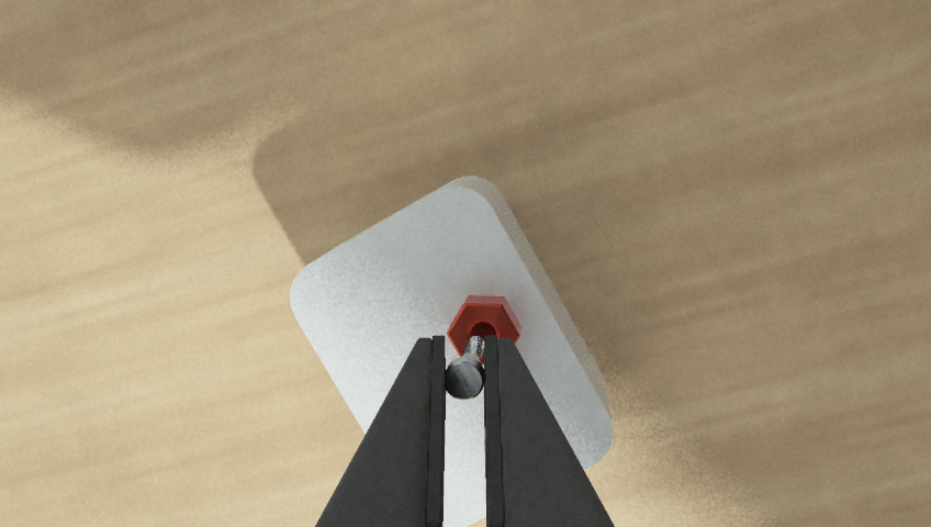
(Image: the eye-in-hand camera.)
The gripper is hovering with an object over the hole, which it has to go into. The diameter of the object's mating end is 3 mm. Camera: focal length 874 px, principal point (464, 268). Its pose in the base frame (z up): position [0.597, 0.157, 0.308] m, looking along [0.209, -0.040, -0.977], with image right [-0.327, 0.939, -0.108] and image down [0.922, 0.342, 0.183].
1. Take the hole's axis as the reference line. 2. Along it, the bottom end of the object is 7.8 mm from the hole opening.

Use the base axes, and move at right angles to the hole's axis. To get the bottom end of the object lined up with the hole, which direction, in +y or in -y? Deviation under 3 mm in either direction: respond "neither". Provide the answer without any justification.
neither
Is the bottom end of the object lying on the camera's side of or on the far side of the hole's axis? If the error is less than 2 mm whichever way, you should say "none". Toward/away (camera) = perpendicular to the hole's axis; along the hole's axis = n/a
none
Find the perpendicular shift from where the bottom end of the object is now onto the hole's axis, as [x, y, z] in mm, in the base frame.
[0.4, 0.5, 0.0]
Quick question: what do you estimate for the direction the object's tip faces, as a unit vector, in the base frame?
[0.00, 0.00, -1.00]
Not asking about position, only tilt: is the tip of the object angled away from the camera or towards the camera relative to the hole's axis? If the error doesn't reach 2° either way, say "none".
none
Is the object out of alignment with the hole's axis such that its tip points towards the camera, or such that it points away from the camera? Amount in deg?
0.1° towards
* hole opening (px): (482, 335)
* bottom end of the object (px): (476, 344)
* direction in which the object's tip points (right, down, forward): [0.11, -0.19, 0.98]
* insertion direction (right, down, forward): [0.11, -0.18, 0.98]
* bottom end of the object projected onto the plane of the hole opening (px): (480, 332)
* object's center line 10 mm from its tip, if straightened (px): (469, 362)
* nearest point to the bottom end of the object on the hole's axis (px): (478, 348)
